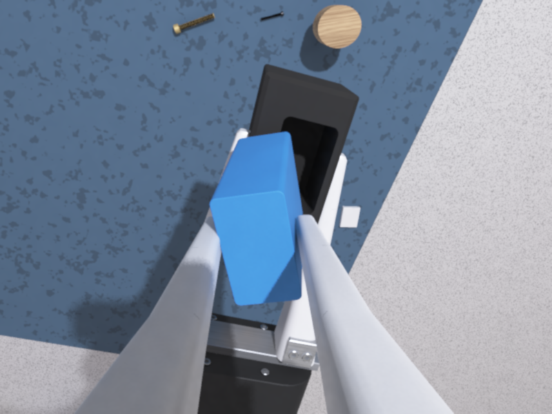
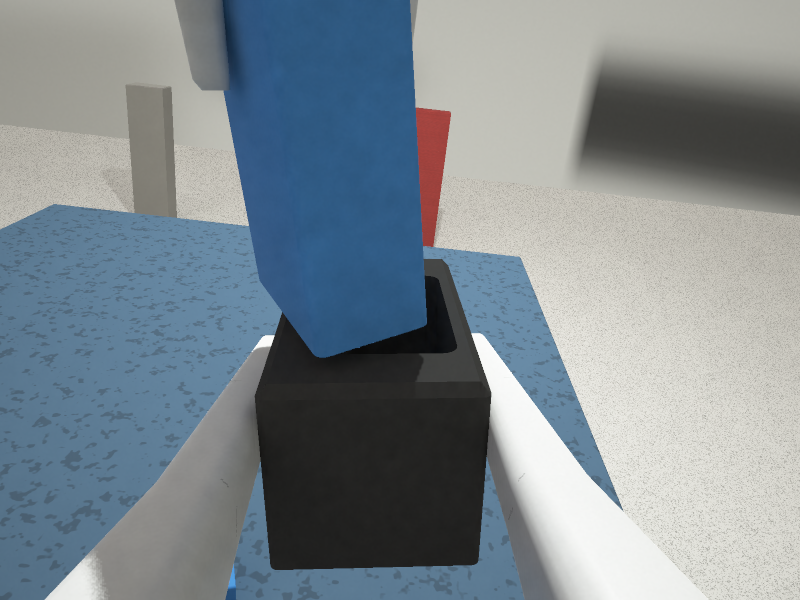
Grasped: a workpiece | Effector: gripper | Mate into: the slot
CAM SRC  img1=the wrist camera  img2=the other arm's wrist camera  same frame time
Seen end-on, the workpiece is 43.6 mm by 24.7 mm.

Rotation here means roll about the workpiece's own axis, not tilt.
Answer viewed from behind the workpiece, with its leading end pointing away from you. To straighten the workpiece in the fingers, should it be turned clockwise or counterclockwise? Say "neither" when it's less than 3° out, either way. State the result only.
clockwise
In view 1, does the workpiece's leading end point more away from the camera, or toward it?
away
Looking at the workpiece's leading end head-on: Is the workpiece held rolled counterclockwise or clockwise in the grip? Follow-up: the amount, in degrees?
clockwise, 10°
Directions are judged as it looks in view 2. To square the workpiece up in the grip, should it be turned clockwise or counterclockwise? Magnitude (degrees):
clockwise, 10°
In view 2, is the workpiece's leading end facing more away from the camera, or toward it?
away
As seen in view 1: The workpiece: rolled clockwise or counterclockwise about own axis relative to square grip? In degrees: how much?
counterclockwise, 10°
